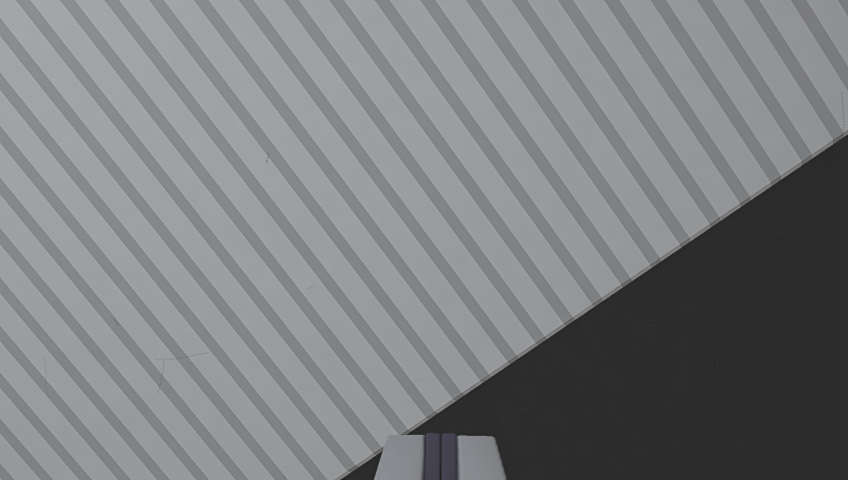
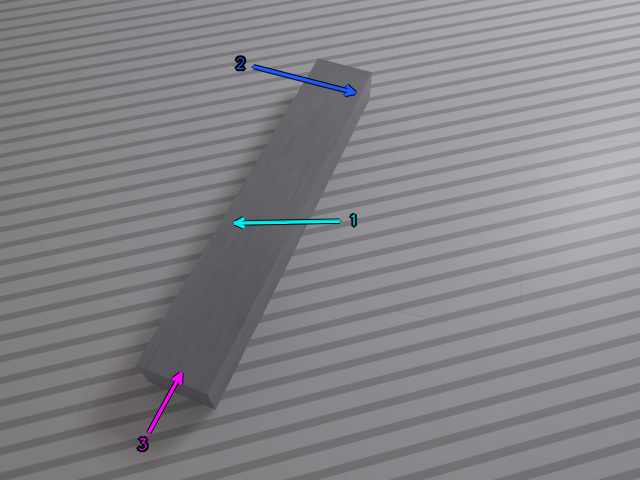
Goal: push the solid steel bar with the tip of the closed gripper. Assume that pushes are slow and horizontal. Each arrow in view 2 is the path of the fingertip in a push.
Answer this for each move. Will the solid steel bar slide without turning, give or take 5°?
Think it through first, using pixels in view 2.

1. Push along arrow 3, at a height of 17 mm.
Center of mass: (274, 206)
Path: (149, 431) to (180, 374)
Looking along the push, its line passes 1 mm right of the center of mass.
That leaves almost no lever to turn it.
Answer: Yes
